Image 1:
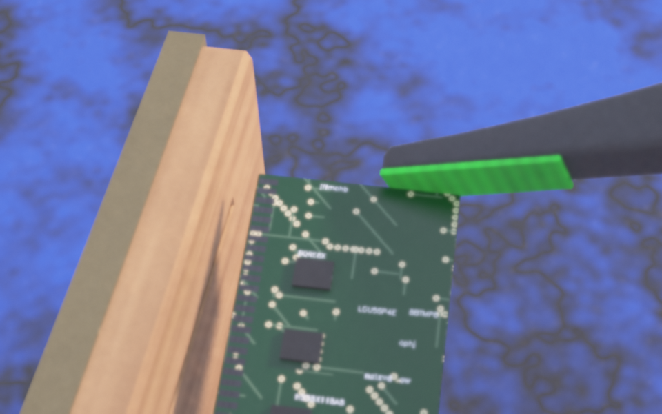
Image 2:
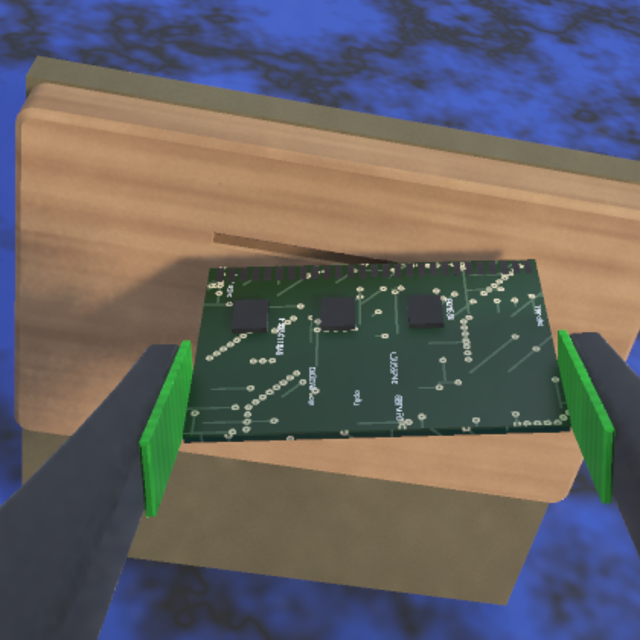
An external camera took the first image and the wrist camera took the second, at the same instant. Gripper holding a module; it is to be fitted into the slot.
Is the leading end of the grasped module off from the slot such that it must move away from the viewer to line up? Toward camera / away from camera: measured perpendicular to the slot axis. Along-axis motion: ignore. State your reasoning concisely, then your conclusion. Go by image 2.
Image 2: leading end at (372, 266), slot at (369, 264)
Image 1: leading end at (233, 310), slot at (198, 318)
Let g be the gap along the axis, d the offset away from image 2's camera, and s the offset to the right in image 2
s ≈ 0.6 mm
In image 2 it looks 0.4 mm out along the axis: 0.6 g + 0.8 d = 0.4
In image 1 it looks 5.9 mm out along the axis: 0.97 g + 0.21 d + 0.09 s = 5.9
Solving: g = 7.1 mm, d = -4.8 mm
=> Yes

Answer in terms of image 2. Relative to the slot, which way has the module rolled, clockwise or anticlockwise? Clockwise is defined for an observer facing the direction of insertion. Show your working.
Across its leading end, its midline runs from (214, 270) to (530, 262)
Matched to the slot, that would run from (214, 244) to (524, 287)
So it's rolled about 12° anticlockwise
=> Anticlockwise

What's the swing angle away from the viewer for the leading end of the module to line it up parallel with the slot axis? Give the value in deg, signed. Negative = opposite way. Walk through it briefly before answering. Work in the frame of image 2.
If it were straight, the module would be seen about 37° from end-on
It's seen about 39° from end-on
Its rear end leans 39 - 37 = 2° away from the viewer, so its leading end points toward the viewer
=> +2

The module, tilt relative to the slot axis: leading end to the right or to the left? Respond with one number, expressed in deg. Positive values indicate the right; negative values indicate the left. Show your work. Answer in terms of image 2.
Leading end at (372, 266)
30 mm back along its center line: (376, 392)
If it were straight, that would be at (370, 388)
The difference has a component of 6.1 px to the right
At about 6.71 px/mm, that's 6.1 / 6.71 = 0.9 mm
Its rear end leans asin(0.9 / 30) = 2° that way, so its leading end points to the left
=> -2
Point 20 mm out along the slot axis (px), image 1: (304, 333)
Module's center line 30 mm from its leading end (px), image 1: (398, 329)
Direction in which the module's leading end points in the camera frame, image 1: [-0.99, -0.11, 0.10]
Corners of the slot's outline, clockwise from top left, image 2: (216, 234), (520, 283), (517, 292), (214, 244)
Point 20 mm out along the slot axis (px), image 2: (367, 337)
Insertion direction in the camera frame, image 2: [0.00, -0.58, 0.82]
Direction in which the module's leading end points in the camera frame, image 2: [-0.02, -0.60, 0.80]
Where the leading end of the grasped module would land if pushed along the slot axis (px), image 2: (373, 242)
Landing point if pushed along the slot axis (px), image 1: (195, 304)
